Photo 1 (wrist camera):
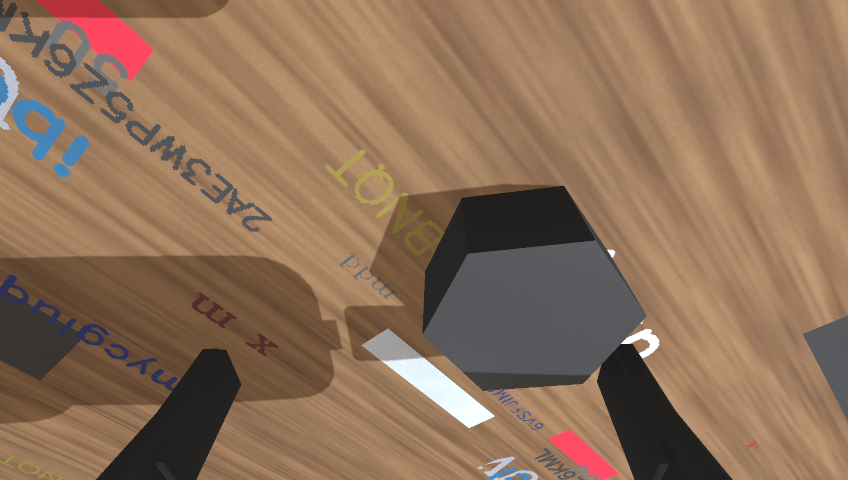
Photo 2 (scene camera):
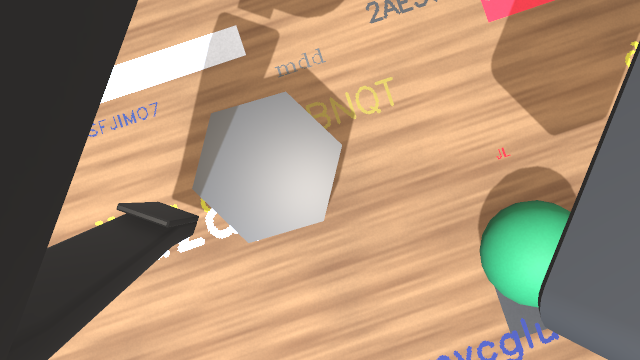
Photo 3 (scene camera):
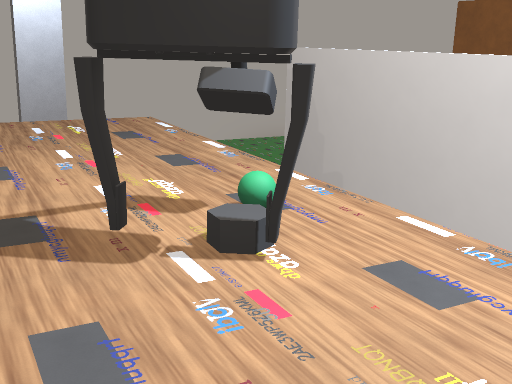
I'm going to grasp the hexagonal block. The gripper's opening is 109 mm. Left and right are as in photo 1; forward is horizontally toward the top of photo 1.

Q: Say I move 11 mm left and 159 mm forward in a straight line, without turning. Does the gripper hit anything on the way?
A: Yes.
